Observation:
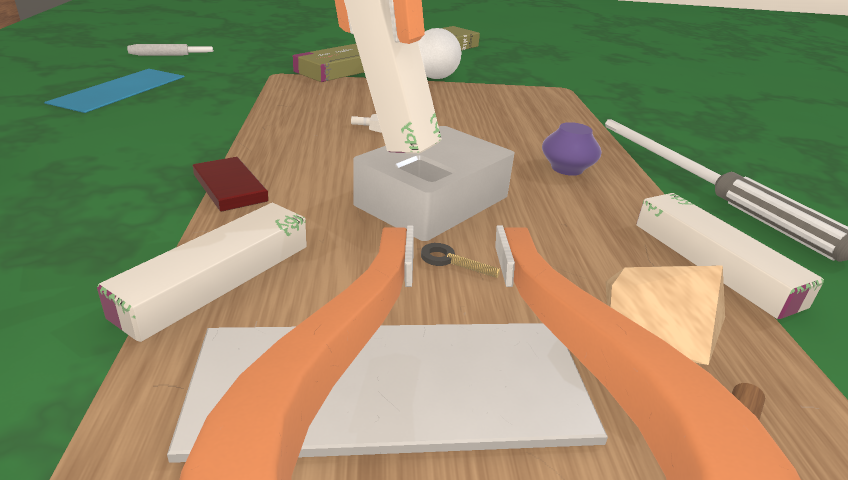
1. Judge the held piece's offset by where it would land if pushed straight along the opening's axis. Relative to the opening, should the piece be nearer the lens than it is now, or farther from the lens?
Farther
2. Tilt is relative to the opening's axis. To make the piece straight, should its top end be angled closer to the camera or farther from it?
It should be angled closer to the camera.
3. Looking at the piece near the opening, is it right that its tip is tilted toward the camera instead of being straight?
Yes
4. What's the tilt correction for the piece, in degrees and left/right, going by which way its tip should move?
18° left
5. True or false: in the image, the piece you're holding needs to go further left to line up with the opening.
False
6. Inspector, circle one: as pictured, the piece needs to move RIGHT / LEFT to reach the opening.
Right
